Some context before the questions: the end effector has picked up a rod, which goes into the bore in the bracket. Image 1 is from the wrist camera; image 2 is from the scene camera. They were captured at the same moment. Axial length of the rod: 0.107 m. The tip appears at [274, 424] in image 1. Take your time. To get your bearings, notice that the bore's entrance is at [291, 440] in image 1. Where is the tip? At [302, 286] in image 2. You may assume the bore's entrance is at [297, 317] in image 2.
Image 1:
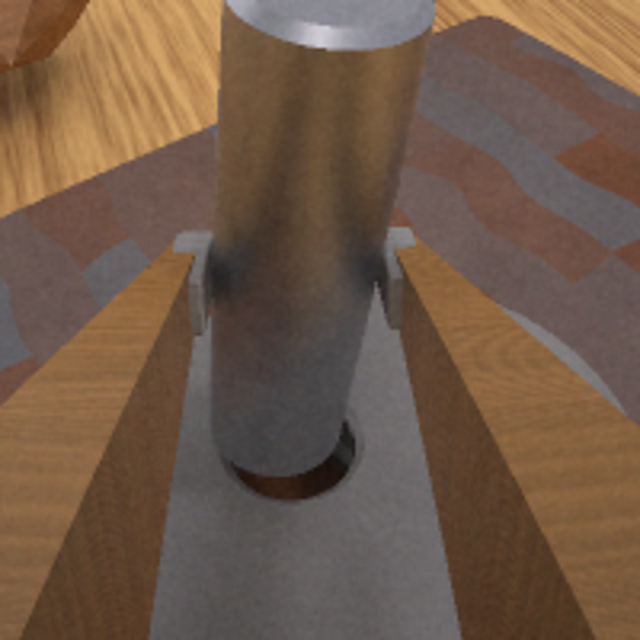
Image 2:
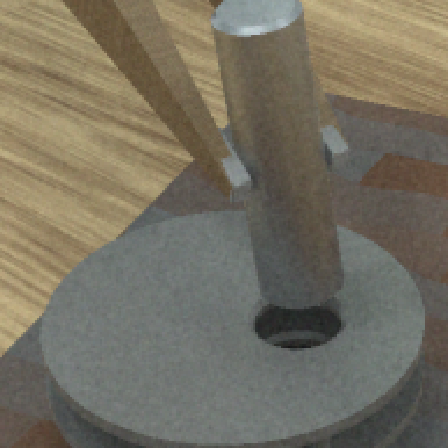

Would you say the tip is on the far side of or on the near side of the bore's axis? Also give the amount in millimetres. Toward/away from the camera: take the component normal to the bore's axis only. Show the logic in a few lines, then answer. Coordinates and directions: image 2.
Image 2: tip at [302, 286], bore at [297, 317]
Image 1: tip at [274, 424], bore at [291, 440]
Let g be the gap along the axis, d the offset away from image 2's camera, and s the offset to the right in image 2
s ≈ 1.9 mm
In image 2 it looks 10.2 mm out along the axis: 0.8 g + 0.6 d = 10.2
In image 1 it looks 3.7 mm out along the axis: 0.55 g - 0.72 d + 0.41 s = 3.7
Solving: g = 10.0 mm, d = 3.6 mm
Answer: Far side, 3.6 mm

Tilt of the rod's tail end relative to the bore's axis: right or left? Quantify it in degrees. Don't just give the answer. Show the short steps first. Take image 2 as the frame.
Tip at [302, 286]
50 mm back along its center line: [281, 161]
If it were straight, that would be at [298, 159]
The difference has a component of 17.2 px left
At about 3.1 px/mm, that's 17.2 / 3.1 = 5.5 mm
Its tail end leans asin(5.5 / 50) = 6° that way, so its tip points right
Answer: Left, 6°

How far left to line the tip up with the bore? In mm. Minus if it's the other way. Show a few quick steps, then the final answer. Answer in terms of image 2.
Tip at [302, 286], bore at [297, 317]
Gap along the axis ≈ 10.0 mm
Pushed straight in, it lands at [303, 311]
Its miss has a component of 5.7 px right
Scale that way ≈ 2.96 px/mm
Offset = 5.7 / 2.96 = 1.9 mm
Answer: 1.9

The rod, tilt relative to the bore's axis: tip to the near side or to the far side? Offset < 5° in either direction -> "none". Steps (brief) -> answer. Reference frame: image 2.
If it were straight, the rod would be seen about 54° from end-on
It's seen about 54° from end-on
Its tail end leans 54 - 54 = 0°
Answer: none
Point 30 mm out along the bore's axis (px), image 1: [288, 359]
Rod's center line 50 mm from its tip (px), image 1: [294, 270]
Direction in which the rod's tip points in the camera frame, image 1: [-0.08, 0.74, 0.67]
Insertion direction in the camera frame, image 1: [0.02, 0.77, 0.64]
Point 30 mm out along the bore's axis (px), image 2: [295, 243]
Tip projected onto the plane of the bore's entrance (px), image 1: [276, 449]
